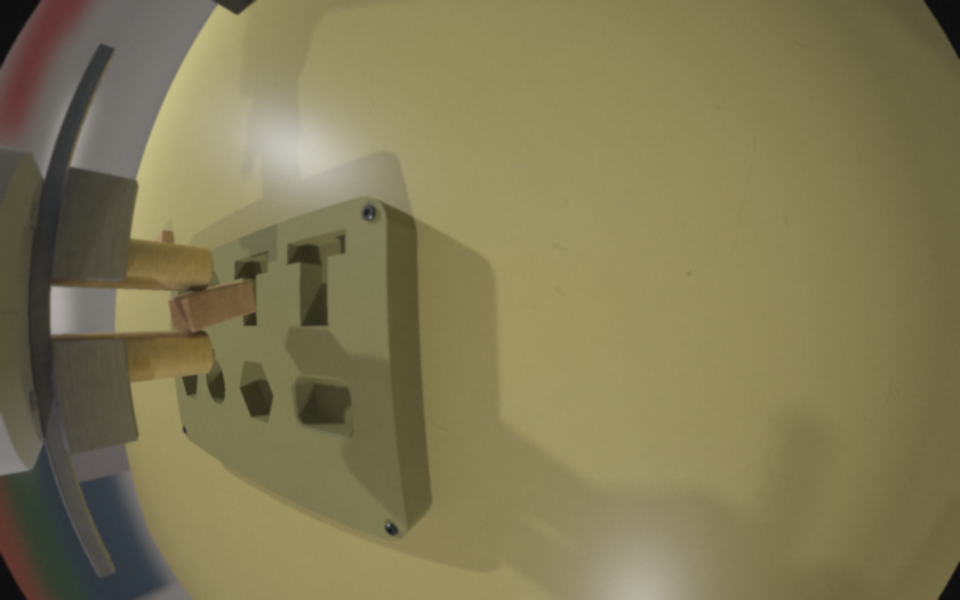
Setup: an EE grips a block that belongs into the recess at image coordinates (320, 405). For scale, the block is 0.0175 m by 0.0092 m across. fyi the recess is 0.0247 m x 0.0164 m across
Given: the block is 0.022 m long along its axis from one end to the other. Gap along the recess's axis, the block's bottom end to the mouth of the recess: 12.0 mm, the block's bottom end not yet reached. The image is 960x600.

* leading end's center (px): (241, 296)
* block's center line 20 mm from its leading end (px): (185, 312)
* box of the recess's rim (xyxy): [291, 374, 353, 439]
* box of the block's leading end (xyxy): [228, 282, 256, 308]
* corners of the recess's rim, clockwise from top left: (291, 374), (347, 381), (353, 439), (297, 425)
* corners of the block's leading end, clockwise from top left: (228, 284), (251, 282), (256, 308), (232, 308)
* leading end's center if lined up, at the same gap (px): (289, 414)
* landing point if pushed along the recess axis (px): (271, 297)
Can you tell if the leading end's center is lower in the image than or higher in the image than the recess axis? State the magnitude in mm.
higher, 35 mm
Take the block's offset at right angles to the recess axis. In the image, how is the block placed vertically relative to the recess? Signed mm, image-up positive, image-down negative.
+35 mm
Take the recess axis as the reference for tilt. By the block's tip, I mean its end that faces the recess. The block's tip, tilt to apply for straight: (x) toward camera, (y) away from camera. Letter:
y
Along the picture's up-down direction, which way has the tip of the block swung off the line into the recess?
Upward
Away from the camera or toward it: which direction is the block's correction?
Toward the camera.
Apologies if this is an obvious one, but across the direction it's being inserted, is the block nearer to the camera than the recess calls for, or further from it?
further
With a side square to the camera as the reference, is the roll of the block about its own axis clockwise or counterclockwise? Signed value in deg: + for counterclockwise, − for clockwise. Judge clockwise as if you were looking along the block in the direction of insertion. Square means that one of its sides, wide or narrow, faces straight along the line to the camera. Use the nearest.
-5.3
